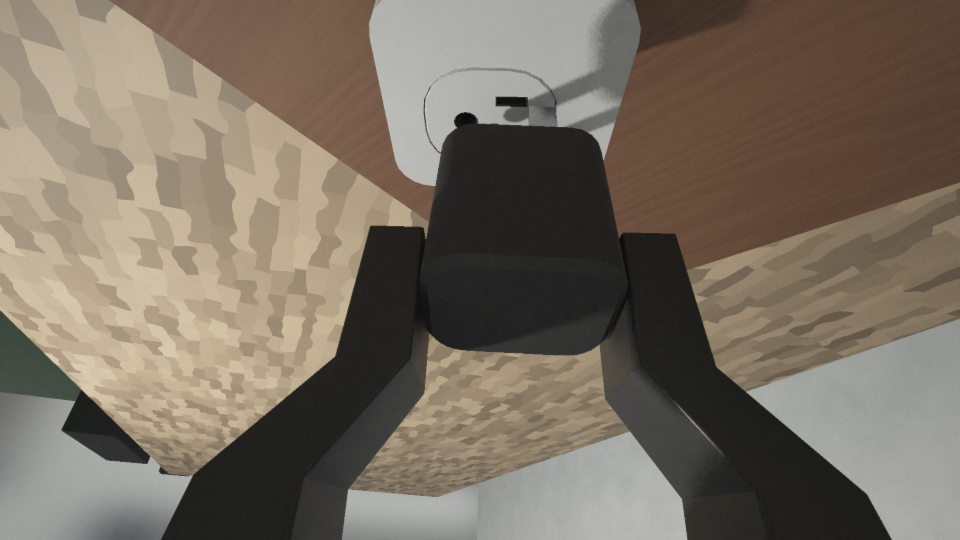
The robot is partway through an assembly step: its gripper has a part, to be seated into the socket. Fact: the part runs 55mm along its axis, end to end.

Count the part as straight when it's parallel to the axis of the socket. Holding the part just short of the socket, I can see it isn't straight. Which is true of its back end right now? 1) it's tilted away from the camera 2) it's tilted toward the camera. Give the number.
2

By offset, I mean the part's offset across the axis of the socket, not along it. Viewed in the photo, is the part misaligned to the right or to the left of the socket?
Right
